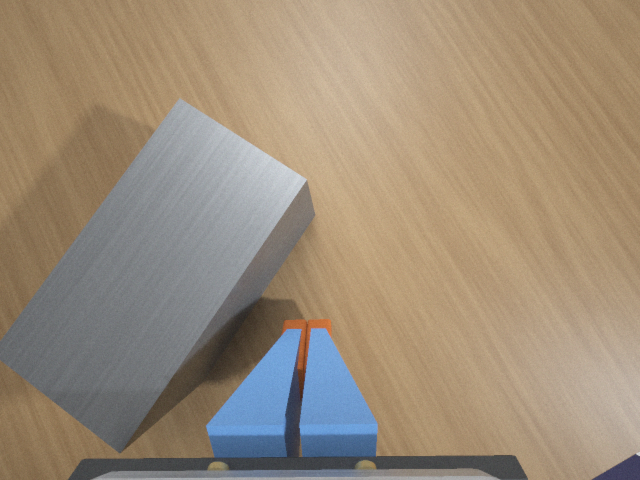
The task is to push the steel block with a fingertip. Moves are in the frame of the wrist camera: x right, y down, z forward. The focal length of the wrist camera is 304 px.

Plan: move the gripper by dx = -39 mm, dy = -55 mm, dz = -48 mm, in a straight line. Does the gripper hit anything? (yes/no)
yes

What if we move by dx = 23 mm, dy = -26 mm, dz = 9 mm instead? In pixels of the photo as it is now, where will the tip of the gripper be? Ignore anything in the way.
(357, 272)

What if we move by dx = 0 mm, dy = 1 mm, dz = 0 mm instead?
(308, 335)
